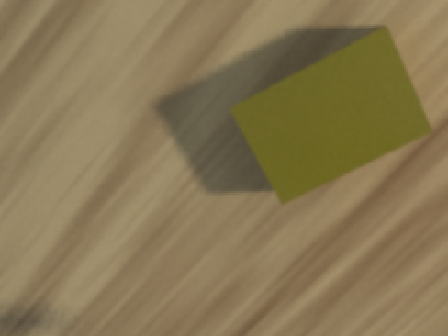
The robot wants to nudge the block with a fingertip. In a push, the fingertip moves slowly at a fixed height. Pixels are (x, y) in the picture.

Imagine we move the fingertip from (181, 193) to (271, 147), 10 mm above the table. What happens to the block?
It slides along with almost no turn.
